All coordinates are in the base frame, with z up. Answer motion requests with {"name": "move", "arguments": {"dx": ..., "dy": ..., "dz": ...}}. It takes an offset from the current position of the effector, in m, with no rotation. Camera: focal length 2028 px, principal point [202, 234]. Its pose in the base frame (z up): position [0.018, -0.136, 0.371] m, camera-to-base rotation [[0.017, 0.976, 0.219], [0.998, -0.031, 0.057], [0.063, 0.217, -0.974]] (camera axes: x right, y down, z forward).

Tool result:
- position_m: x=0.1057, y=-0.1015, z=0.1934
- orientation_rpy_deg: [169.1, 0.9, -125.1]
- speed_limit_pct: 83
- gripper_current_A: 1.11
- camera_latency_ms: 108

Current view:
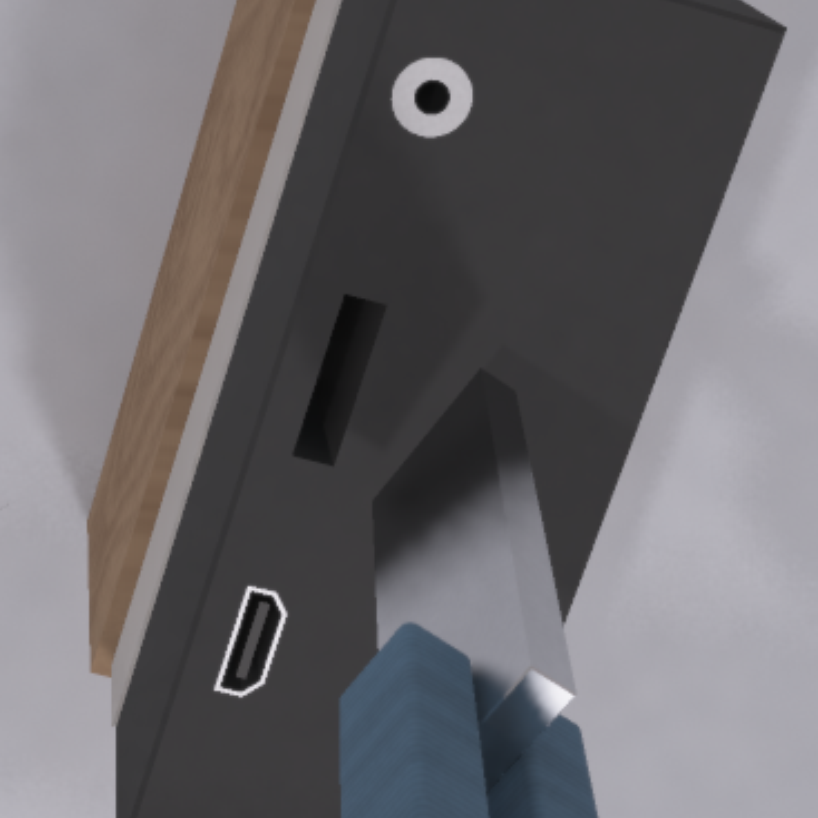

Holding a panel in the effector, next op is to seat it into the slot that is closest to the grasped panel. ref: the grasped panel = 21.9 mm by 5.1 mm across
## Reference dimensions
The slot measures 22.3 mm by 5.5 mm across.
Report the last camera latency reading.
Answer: 108 ms
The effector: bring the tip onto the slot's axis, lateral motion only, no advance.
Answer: {"name": "move", "arguments": {"dx": -0.0045, "dy": -0.0114, "dz": 0.0001}}
